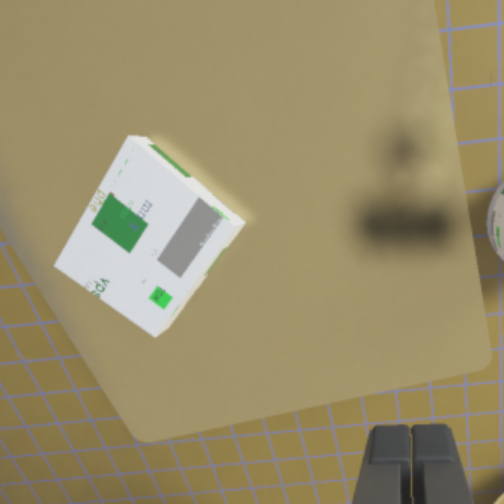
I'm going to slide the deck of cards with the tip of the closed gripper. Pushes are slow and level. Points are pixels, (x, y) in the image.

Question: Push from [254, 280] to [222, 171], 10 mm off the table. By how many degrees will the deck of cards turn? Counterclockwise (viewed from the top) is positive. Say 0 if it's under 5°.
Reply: 26
